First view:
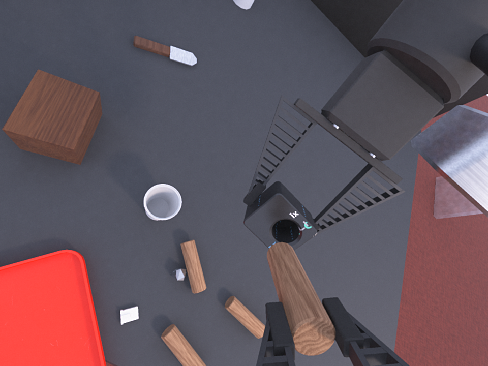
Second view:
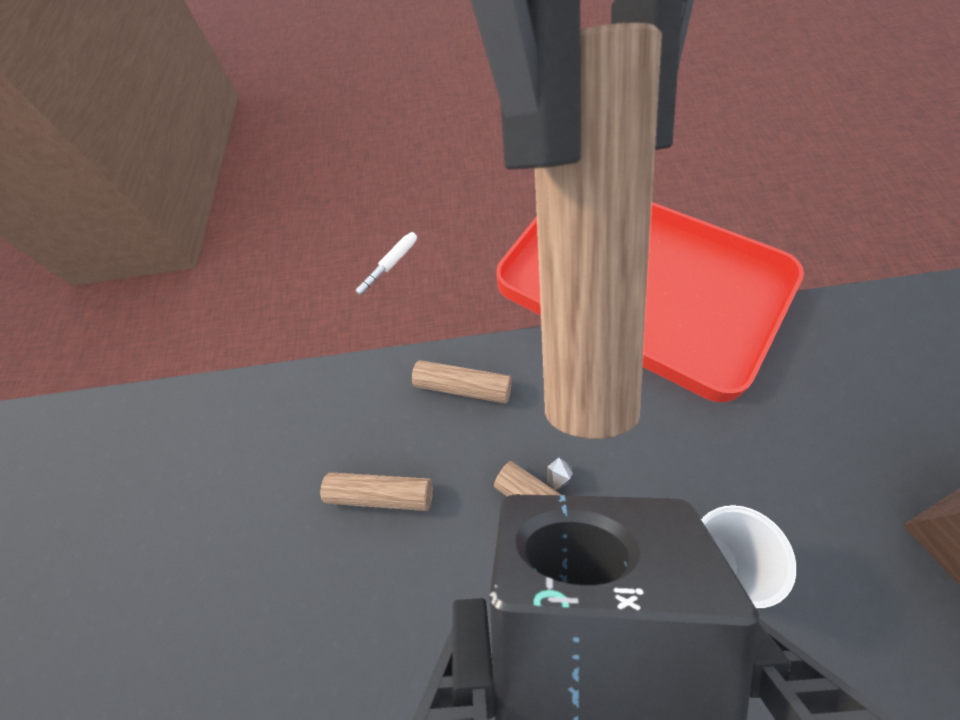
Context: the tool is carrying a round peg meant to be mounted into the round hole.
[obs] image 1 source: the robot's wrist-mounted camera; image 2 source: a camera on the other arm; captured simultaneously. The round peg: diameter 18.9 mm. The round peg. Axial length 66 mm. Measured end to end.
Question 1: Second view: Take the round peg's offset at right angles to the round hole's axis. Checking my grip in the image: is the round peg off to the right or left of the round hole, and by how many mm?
Right, 2.8 mm

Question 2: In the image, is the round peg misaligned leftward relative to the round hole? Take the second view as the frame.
No

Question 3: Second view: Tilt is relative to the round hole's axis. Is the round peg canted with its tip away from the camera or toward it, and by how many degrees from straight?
Tip away from the camera, 12°

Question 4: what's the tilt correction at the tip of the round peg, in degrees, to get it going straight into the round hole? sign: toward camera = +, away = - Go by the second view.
+12°

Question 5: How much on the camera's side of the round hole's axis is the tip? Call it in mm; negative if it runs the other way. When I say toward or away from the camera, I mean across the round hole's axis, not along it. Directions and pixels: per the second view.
-4.1

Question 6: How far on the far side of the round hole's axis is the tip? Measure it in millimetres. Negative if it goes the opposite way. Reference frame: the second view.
+4.1
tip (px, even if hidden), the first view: [280, 254]
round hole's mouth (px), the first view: [285, 232]
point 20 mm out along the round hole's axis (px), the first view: [287, 248]
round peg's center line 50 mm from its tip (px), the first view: [302, 309]
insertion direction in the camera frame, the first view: [0.12, -0.33, 0.94]
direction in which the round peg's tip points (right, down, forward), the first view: [-0.05, -0.22, 0.97]
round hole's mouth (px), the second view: [576, 542]
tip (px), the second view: [591, 415]
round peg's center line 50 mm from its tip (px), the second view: [592, 153]
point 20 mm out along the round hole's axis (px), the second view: [576, 456]
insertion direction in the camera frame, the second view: [0.04, 0.97, 0.22]
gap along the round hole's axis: 27.5 mm
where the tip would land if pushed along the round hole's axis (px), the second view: [589, 532]
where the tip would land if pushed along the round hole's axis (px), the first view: [279, 232]

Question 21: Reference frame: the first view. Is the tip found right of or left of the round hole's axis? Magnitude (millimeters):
left, 5.0 mm
